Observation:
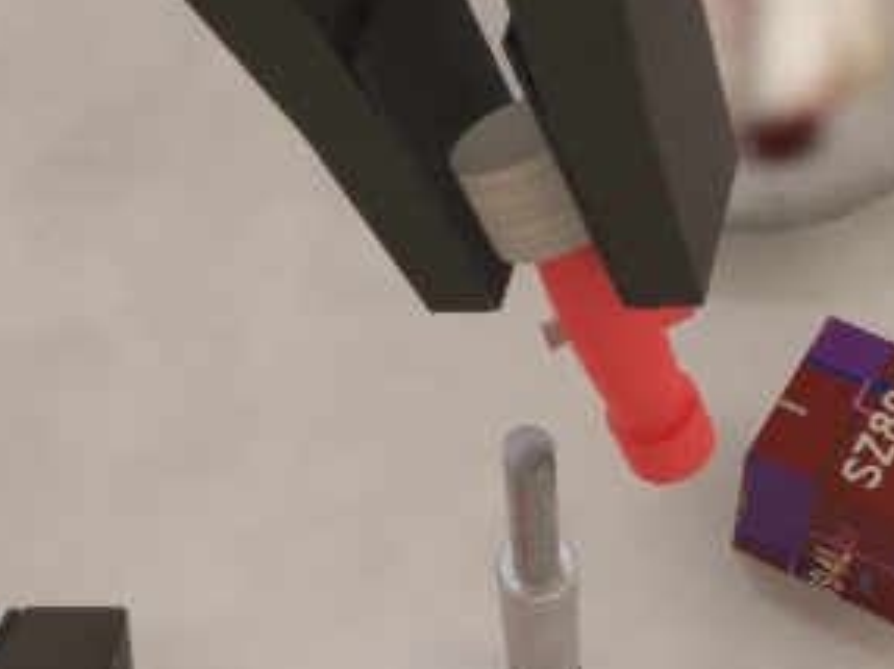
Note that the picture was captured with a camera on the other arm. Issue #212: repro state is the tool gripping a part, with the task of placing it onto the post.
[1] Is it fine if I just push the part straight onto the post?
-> Not yet. Tilt the part's tail end 17 degrees to the right and 4 degrees toward the viewer, pivoting on its lower end. Move the part 19.1 mm to the left and 3.6 mm away from the viewer. Then guide it straight on.
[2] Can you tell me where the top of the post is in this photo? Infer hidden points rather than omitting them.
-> (527, 448)
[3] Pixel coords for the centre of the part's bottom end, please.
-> (670, 446)
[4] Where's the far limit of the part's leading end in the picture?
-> (670, 408)
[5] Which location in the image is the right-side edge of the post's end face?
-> (554, 448)
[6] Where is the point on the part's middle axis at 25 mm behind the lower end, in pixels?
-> (615, 329)
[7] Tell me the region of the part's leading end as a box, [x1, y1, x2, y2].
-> [626, 408, 716, 485]
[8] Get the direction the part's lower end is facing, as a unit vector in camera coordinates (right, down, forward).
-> [0.32, 0.51, 0.80]
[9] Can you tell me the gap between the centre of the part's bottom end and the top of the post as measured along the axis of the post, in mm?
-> 6.2
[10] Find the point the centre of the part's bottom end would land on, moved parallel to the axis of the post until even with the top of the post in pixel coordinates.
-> (669, 470)
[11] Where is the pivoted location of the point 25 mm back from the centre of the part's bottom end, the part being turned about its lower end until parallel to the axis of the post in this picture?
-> (679, 334)
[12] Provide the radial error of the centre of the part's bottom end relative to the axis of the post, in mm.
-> 19.4
